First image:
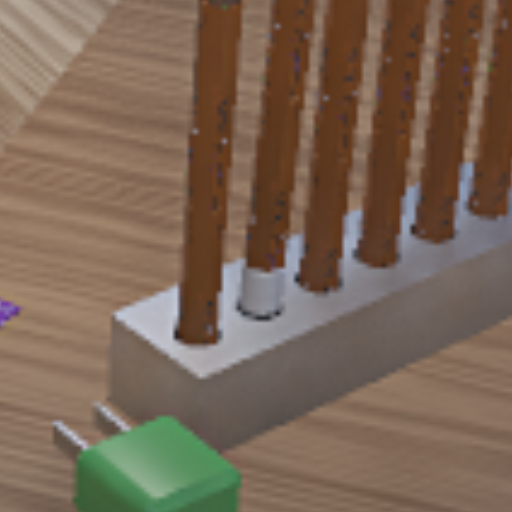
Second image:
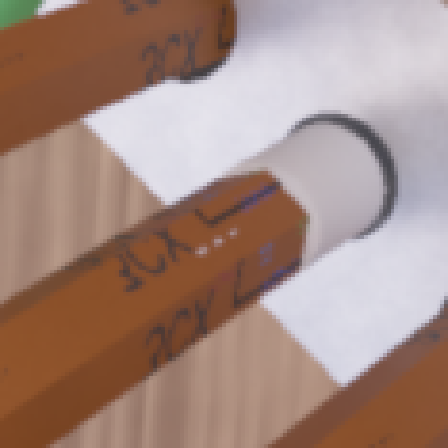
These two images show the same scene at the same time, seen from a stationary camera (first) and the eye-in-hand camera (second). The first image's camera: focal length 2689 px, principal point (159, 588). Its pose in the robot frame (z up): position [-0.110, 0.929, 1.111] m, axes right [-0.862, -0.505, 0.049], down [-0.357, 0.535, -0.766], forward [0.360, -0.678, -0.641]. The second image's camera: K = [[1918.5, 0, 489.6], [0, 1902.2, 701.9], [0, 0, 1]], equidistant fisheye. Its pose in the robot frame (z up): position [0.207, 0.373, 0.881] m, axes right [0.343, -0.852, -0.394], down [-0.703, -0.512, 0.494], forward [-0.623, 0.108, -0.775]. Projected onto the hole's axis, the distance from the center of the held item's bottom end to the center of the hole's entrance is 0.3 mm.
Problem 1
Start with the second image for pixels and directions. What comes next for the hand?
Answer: It's lined up and straight, so slide it straight in.

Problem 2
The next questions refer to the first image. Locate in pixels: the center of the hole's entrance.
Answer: (258, 306)

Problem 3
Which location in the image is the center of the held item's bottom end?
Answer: (258, 305)

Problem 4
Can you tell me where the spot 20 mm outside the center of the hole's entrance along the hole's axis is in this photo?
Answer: (264, 239)

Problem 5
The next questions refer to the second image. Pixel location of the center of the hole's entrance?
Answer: (336, 177)

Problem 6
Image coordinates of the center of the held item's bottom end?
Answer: (335, 177)

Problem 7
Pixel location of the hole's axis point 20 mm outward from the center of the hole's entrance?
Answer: (219, 245)

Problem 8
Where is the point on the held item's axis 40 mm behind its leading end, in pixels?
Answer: (69, 344)

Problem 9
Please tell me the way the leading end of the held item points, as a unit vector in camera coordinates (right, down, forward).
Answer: [0.40, -0.51, 0.76]

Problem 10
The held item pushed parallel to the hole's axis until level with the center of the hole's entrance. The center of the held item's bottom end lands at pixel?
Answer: (336, 177)

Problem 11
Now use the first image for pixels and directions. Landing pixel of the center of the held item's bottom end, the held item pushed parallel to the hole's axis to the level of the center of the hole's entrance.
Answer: (258, 306)

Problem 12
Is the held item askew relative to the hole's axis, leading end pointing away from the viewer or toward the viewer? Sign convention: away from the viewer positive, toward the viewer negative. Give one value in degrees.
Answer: 1

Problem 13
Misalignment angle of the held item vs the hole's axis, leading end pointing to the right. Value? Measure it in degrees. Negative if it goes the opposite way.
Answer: -1
